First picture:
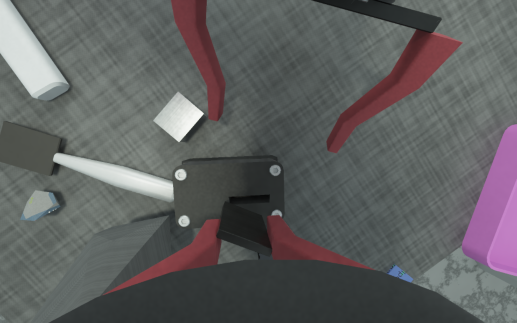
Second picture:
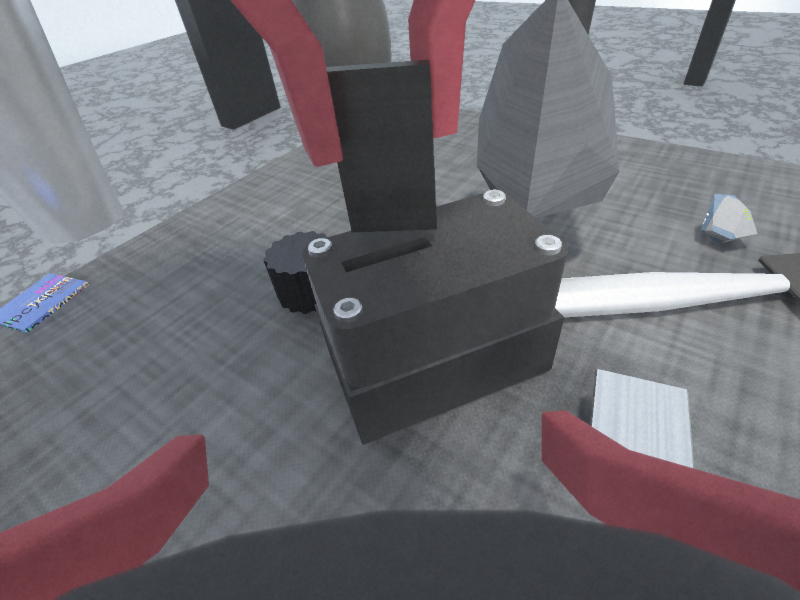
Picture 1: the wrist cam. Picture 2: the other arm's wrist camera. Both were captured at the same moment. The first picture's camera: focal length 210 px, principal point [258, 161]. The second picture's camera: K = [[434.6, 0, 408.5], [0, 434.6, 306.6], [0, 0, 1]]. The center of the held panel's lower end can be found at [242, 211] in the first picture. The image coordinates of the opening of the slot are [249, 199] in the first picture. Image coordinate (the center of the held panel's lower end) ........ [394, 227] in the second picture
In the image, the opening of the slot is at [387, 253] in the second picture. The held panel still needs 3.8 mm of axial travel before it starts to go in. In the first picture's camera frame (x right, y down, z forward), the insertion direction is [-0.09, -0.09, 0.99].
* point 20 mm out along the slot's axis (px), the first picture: [251, 210]
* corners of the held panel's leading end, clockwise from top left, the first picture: [225, 200], [261, 215], [259, 220], [222, 206]
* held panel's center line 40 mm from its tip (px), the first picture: [244, 241]
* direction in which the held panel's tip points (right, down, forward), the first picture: [-0.10, -0.08, 0.99]
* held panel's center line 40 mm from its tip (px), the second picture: [375, 73]
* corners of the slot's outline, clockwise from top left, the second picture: [340, 261], [425, 236], [432, 246], [345, 272]
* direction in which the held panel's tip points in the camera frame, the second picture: [0.08, 0.71, 0.70]
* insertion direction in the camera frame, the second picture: [0.07, 0.72, 0.69]
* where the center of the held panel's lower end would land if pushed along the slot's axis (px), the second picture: [395, 238]
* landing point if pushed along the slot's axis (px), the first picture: [242, 208]
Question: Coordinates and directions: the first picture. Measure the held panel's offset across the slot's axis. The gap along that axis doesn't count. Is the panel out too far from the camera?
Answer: Yes
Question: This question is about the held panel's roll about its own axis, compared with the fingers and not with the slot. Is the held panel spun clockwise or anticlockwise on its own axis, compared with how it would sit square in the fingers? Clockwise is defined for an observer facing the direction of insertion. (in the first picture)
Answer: clockwise
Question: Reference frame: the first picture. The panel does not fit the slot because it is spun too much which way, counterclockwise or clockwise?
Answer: clockwise
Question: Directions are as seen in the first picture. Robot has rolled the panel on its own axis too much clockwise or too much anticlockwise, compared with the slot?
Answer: clockwise
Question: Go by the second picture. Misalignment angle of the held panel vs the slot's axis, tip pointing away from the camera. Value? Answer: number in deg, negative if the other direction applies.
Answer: 1
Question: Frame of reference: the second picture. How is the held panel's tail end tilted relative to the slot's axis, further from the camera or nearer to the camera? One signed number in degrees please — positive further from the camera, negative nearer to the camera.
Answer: -1
